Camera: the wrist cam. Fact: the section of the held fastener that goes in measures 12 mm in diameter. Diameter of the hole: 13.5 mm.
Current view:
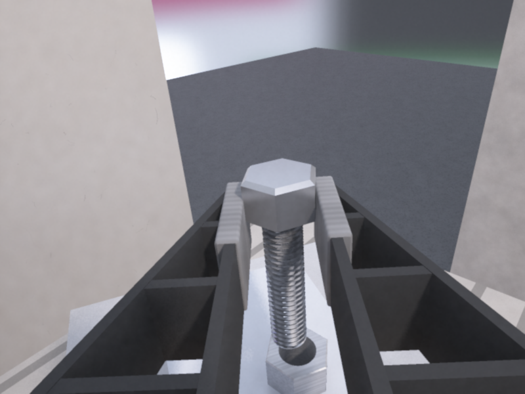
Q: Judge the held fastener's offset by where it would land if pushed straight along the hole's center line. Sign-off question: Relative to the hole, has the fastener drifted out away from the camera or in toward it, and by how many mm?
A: In toward the camera, 4 mm
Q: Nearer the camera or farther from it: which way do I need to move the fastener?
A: Farther from it.
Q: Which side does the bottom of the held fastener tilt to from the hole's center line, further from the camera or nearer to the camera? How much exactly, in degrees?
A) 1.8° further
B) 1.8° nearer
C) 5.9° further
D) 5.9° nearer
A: B
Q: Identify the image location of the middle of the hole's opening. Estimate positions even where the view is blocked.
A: (297, 349)
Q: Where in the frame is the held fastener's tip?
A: (289, 335)
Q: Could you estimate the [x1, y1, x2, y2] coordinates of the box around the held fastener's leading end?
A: [271, 322, 306, 349]
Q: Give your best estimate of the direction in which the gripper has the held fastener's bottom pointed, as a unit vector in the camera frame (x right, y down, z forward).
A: [0.08, 0.87, 0.48]
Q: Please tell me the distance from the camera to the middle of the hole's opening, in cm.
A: 14.8 cm
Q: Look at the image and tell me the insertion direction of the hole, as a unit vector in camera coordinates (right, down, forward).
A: [0.07, 0.86, 0.51]
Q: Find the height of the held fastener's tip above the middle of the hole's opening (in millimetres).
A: 11
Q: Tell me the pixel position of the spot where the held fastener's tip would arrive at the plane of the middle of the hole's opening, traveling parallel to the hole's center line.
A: (290, 358)
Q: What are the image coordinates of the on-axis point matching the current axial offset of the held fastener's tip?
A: (296, 327)
